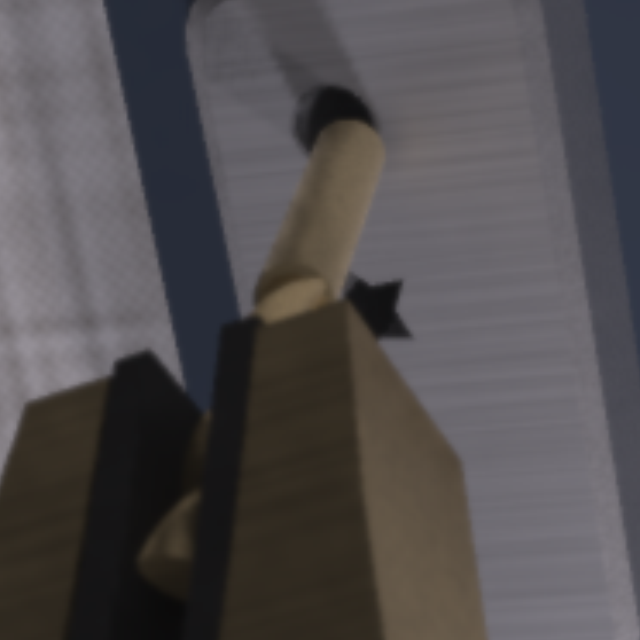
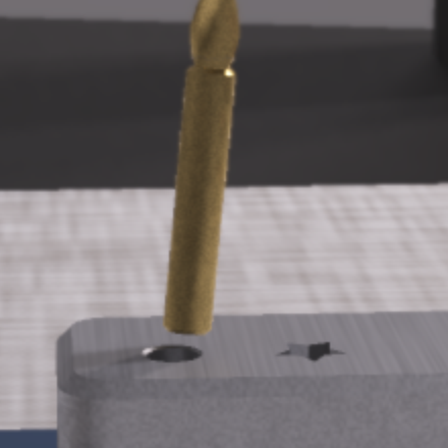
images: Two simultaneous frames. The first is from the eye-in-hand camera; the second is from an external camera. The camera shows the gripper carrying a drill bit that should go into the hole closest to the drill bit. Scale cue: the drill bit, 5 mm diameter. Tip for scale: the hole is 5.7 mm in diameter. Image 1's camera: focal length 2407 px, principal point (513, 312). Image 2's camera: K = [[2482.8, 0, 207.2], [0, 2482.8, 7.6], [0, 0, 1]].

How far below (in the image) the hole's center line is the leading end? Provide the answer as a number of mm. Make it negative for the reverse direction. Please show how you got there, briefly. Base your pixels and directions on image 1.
Leading end at (350, 151), hole at (332, 126)
Gap along the axis ≈ 1.8 mm
Pushed straight in, it lands at (357, 144)
Its miss has a component of 17.2 px down in the image
Scale that way ≈ 13.61 px/mm
Offset = 17.2 / 13.61 = 1.3 mm
So: 1.3
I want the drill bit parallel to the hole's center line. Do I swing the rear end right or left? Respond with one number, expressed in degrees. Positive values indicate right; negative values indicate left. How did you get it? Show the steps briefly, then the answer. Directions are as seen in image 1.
Leading end at (350, 151)
50 mm back along its center line: (225, 481)
If it were straight, that would be at (97, 402)
The difference has a component of 120.5 px right
At about 18.58 px/mm, that's 120.5 / 18.58 = 6.5 mm
Its rear end leans asin(6.5 / 50) = 7° that way, so its leading end points left
So: -7
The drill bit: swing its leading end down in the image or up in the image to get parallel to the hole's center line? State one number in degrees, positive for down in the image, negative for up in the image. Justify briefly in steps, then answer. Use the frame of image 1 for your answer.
Leading end at (350, 151)
50 mm back along its center line: (225, 481)
If it were straight, that would be at (97, 402)
The difference has a component of 74.1 px down in the image
At about 18.06 px/mm, that's 74.1 / 18.06 = 4.1 mm
Its rear end leans asin(4.1 / 50) = 5° that way, so its leading end points up in the image
So: 5
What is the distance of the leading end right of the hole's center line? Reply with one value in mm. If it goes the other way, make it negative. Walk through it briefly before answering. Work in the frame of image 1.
Leading end at (350, 151), hole at (332, 126)
Gap along the axis ≈ 1.8 mm
Pushed straight in, it lands at (357, 144)
Its miss has a component of 23.9 px right
Scale that way ≈ 13.6 px/mm
Offset = 23.9 / 13.6 = 1.8 mm
So: 1.8
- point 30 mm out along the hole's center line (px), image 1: (198, 251)
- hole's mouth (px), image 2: (172, 353)
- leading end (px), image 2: (186, 331)
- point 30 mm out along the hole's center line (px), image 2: (171, 61)
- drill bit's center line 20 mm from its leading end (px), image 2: (204, 136)
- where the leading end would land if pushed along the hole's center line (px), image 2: (186, 349)
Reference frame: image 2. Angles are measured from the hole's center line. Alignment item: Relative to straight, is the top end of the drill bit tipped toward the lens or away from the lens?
The top end is tipped 7° away from the lens.
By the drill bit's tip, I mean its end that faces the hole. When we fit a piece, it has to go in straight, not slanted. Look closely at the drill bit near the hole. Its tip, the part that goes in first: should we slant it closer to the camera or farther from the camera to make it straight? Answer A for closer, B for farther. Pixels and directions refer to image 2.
B
